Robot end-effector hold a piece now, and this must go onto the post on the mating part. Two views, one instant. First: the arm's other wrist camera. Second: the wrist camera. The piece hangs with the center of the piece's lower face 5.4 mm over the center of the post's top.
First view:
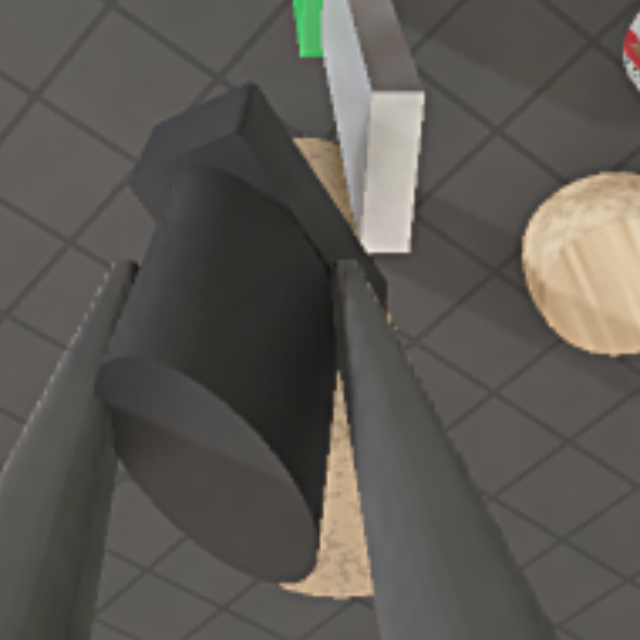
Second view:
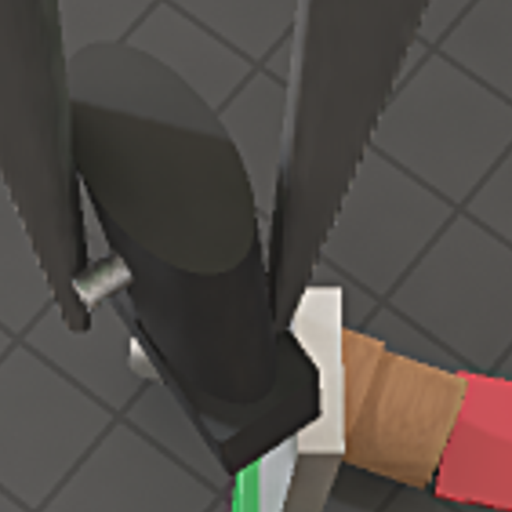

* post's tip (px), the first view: [391, 175]
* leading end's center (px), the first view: [272, 207]
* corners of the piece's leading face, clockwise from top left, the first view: [150, 126], [254, 78], [390, 285], [288, 320]
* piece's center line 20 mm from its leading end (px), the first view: [243, 331]
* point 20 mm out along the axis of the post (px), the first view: [420, 288]
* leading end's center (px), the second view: [211, 352]
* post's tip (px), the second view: [319, 369]
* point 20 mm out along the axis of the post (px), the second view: [343, 279]
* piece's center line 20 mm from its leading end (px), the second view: [184, 260]
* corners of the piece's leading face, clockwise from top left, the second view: [103, 294], [193, 230], [325, 415], [230, 479]
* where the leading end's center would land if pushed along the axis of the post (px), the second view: [210, 373]
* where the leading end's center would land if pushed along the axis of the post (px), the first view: [271, 180]
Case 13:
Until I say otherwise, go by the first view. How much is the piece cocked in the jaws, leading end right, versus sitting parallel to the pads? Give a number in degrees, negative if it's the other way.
10
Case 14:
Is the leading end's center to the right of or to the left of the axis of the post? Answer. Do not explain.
left
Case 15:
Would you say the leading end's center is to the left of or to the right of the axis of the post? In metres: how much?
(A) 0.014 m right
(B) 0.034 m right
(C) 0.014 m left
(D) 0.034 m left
C
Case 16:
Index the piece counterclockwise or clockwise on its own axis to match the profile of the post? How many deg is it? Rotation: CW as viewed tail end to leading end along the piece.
32 deg clockwise
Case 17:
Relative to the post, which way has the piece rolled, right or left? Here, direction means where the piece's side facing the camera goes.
left
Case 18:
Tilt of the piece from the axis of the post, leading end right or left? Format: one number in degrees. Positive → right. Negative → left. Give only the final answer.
10
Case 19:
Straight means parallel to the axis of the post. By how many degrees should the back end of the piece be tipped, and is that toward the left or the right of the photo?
10°, toward the right.
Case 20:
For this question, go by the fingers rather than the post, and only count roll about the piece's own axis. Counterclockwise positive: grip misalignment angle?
+32°
